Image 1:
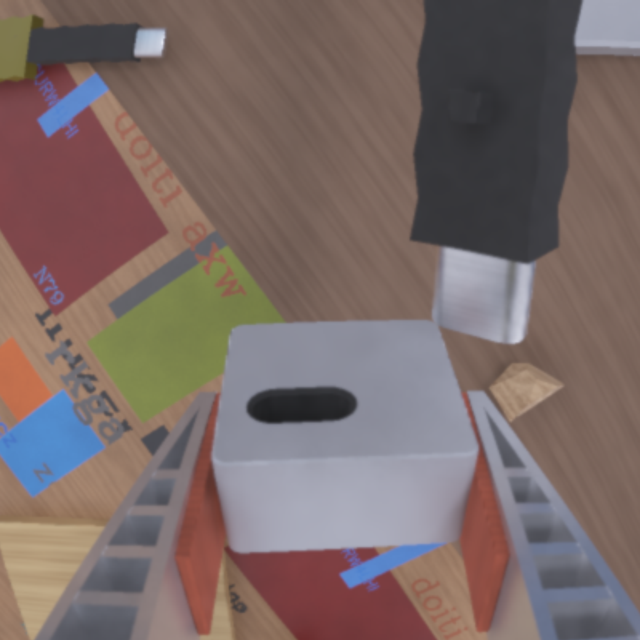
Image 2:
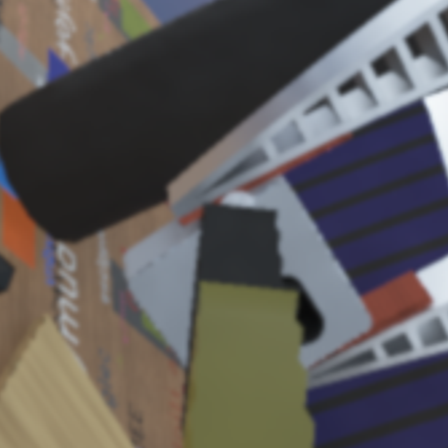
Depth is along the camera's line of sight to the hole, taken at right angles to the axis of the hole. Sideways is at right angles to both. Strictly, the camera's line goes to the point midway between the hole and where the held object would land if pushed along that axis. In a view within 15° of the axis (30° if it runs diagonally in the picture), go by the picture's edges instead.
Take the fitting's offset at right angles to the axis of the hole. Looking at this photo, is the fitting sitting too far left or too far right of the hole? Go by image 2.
It's sitting too far left.

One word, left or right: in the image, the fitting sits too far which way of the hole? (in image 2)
left

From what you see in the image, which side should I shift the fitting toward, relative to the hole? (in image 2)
The right

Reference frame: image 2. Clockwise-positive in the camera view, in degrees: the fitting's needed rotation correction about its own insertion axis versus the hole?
-39°

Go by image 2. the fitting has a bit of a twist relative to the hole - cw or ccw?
cw

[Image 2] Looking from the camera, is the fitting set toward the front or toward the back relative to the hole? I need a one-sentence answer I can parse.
It is set toward the front.

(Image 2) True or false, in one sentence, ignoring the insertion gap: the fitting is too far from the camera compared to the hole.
False, it is not too far from the camera.

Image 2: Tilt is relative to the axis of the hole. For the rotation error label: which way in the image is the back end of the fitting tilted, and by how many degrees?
Left, 9°

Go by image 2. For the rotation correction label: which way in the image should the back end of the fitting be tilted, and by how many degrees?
Right, 9°
